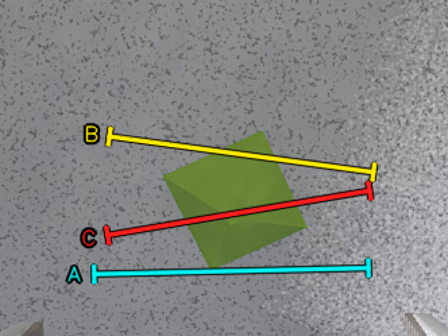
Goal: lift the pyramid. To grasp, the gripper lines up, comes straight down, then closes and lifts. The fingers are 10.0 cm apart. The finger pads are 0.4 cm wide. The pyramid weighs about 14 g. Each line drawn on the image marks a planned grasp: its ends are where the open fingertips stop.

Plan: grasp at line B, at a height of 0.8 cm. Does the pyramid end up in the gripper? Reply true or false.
false
